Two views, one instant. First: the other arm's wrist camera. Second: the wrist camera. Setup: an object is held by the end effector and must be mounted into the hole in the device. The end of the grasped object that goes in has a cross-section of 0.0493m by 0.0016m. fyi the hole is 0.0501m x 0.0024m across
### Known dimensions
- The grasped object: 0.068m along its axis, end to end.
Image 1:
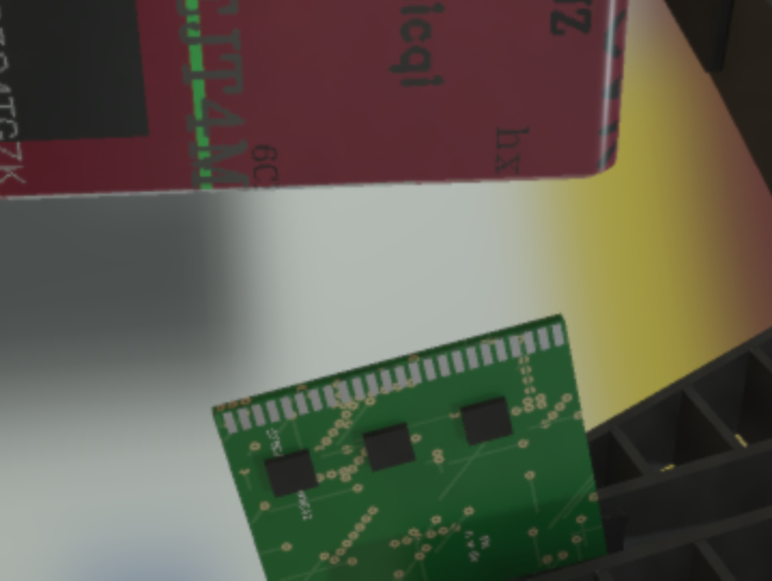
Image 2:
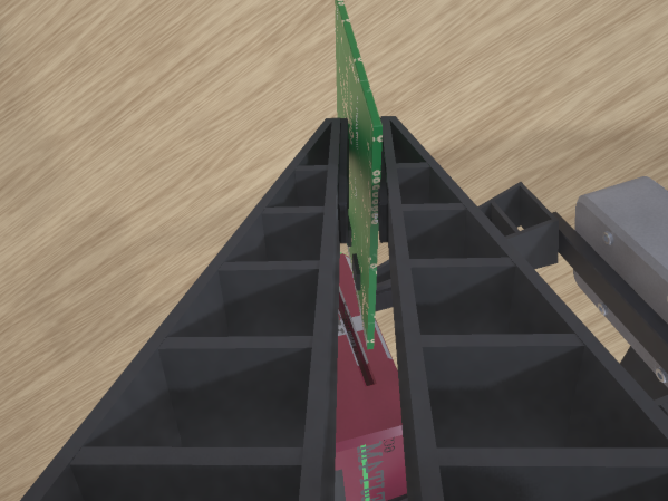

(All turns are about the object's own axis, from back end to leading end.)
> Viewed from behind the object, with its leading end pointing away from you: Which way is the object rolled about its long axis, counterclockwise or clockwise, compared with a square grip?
Counterclockwise
